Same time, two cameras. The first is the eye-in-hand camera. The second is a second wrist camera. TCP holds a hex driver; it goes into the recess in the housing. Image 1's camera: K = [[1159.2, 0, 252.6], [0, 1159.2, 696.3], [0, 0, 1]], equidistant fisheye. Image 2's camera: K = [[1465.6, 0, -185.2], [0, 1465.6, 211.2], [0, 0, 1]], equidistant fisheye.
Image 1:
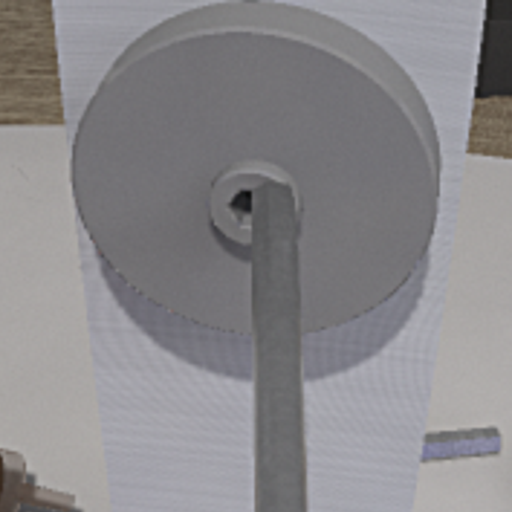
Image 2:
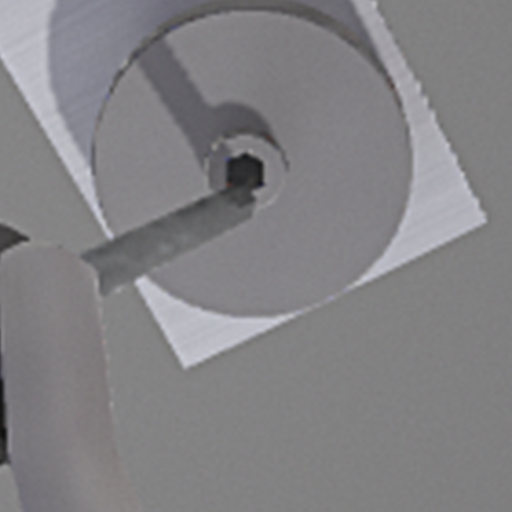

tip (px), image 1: (273, 193)
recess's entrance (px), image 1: (252, 209)
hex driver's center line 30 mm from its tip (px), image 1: (278, 386)
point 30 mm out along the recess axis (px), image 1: (210, 352)
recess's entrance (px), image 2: (245, 172)
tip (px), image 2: (239, 202)
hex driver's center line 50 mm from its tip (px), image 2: (110, 266)
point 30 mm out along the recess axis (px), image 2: (236, 242)
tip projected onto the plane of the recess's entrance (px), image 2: (240, 200)
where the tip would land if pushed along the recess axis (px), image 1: (274, 189)
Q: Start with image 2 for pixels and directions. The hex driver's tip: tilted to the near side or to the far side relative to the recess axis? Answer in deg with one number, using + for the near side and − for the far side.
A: -7
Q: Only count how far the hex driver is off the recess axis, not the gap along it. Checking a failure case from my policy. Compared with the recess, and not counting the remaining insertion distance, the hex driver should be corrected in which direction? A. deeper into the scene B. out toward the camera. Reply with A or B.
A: B
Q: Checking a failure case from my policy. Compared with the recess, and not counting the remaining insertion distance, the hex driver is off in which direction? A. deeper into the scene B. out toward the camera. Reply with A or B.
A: A
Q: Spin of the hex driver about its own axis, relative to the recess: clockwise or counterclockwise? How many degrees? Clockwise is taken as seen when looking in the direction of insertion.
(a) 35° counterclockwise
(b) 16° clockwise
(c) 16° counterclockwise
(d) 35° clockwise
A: b
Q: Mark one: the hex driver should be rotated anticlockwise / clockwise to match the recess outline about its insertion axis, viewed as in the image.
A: anticlockwise
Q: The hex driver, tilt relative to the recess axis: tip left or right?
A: right
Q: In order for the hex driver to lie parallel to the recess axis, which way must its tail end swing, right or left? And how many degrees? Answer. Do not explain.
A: right, 16°
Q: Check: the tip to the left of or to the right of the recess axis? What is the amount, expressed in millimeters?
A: left, 0.3 mm
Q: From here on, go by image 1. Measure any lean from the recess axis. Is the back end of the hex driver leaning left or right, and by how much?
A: Right, 12°
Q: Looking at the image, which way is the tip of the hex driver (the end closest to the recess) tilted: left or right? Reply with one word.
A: left
